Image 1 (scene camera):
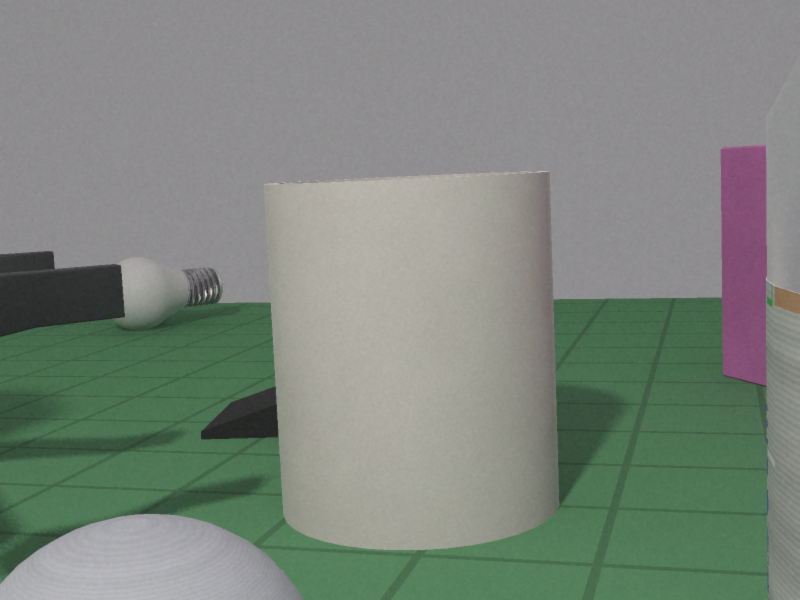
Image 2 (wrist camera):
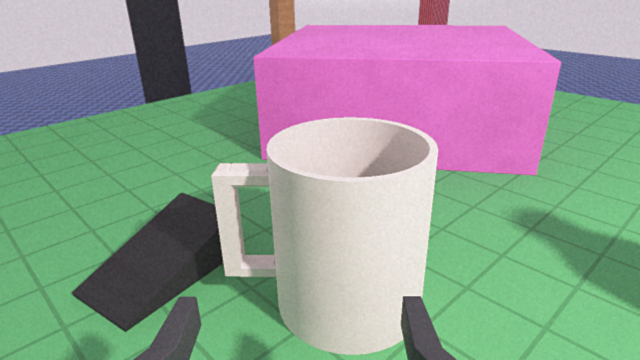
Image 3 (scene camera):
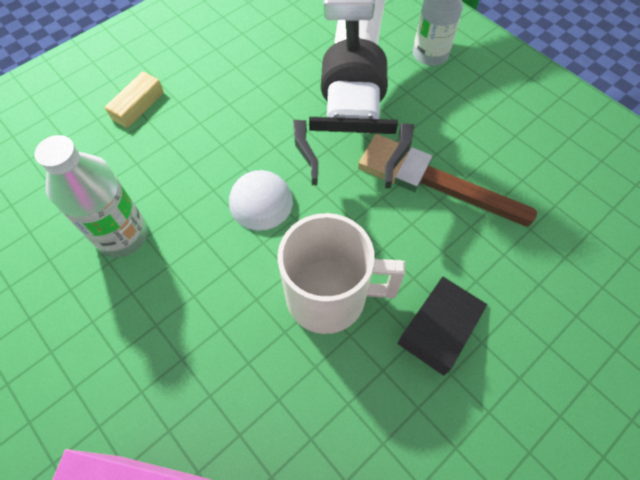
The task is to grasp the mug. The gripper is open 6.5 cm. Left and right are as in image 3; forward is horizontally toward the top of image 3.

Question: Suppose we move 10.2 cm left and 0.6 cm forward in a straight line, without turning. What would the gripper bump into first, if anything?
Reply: Nothing
